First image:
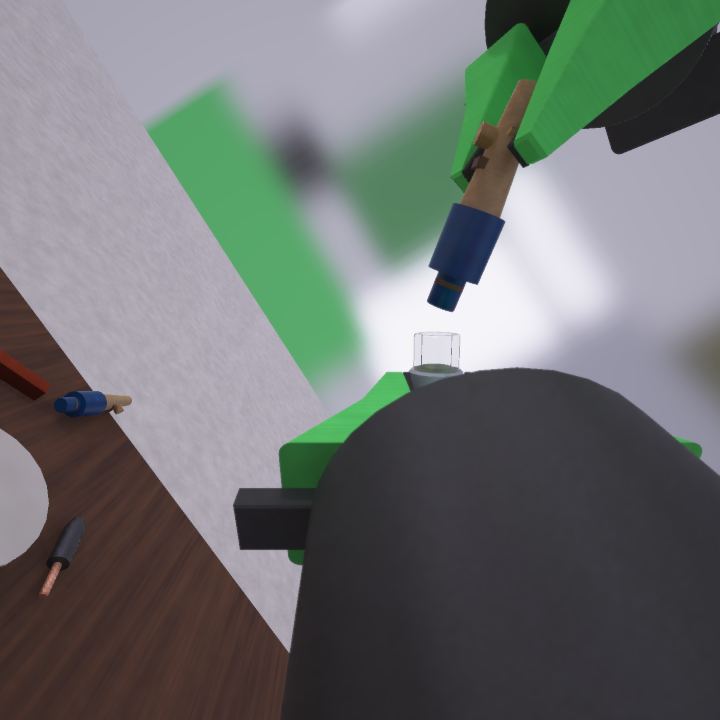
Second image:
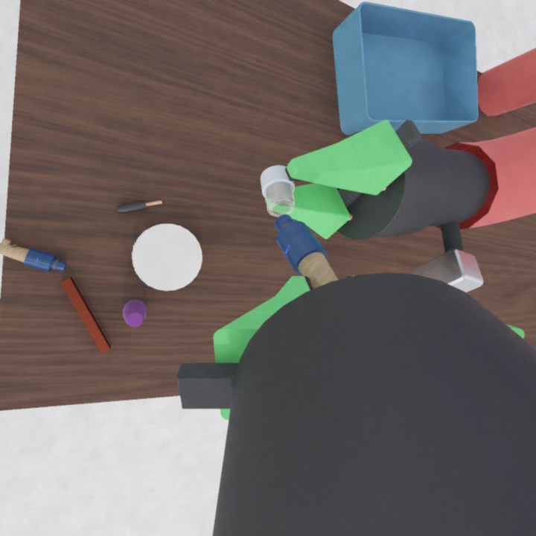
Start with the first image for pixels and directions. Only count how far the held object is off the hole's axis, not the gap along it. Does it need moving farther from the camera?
No.
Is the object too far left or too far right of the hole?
right
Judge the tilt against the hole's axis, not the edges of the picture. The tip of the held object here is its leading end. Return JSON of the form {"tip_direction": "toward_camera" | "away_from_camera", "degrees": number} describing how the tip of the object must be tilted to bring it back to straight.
{"tip_direction": "toward_camera", "degrees": 6}
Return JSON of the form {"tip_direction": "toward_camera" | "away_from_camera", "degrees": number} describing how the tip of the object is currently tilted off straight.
{"tip_direction": "away_from_camera", "degrees": 6}
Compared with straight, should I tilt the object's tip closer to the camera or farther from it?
Closer to the camera.
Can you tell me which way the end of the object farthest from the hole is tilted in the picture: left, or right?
Right
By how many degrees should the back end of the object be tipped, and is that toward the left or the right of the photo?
21°, toward the left.
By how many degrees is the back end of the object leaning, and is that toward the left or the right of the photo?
21°, toward the right.
